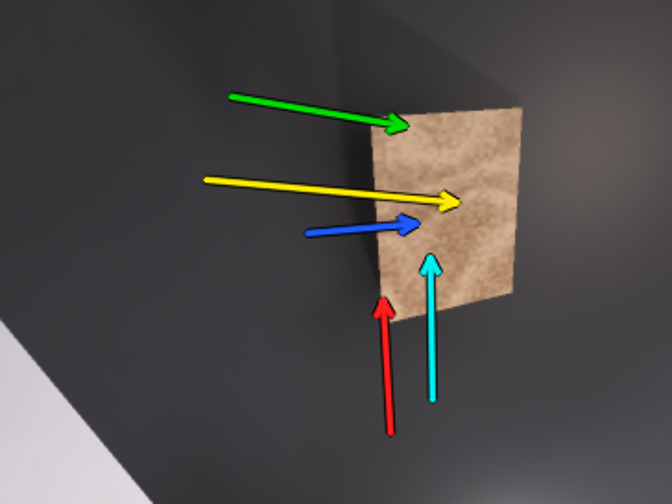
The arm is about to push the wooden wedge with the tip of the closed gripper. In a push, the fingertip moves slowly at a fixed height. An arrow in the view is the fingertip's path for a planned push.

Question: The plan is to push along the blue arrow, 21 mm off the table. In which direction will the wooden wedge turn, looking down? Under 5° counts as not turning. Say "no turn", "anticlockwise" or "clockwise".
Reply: no turn
